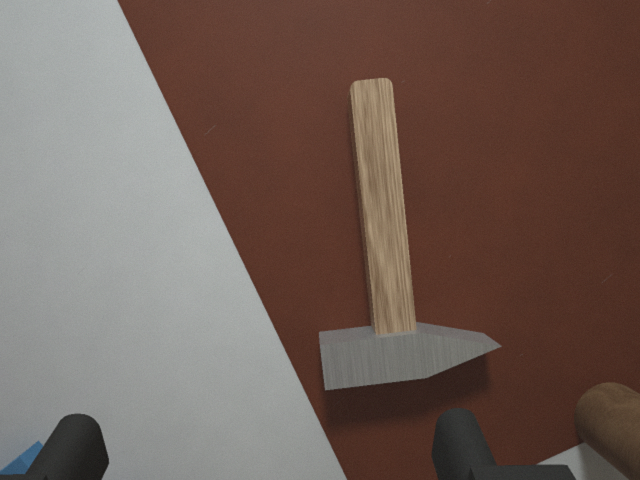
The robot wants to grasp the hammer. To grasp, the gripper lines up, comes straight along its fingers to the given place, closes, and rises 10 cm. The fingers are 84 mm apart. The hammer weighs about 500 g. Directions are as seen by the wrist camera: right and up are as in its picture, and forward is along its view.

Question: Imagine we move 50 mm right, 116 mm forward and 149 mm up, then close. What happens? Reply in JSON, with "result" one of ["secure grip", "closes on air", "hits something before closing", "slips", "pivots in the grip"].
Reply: {"result": "closes on air"}
